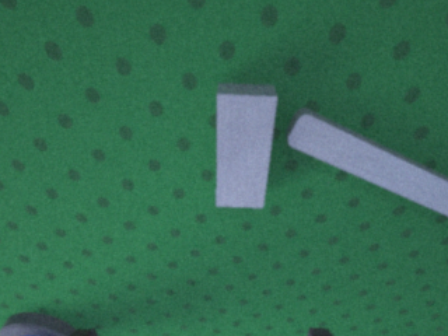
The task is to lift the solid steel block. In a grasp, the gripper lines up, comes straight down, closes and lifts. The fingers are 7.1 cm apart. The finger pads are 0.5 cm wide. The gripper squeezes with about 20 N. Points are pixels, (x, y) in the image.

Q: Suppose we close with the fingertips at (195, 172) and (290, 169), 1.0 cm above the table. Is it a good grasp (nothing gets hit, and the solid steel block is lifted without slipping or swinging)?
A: Yes
